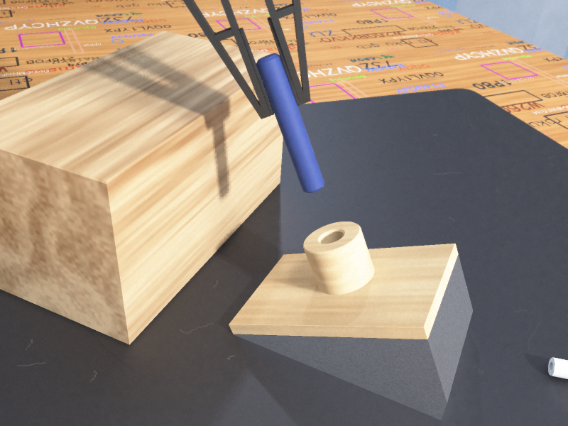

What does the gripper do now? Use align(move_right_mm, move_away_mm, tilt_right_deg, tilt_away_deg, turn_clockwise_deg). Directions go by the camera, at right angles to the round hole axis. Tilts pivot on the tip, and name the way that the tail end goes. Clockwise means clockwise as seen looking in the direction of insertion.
align(0.0, 0.1, 0, 0, 0)
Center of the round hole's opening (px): (331, 236)
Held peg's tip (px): (314, 189)
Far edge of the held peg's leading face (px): (313, 186)
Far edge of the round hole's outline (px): (329, 231)
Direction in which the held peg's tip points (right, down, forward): [0.34, 0.86, 0.37]
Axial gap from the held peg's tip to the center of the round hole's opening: 19.2 mm
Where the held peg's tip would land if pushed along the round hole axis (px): (331, 236)
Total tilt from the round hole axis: 0 deg
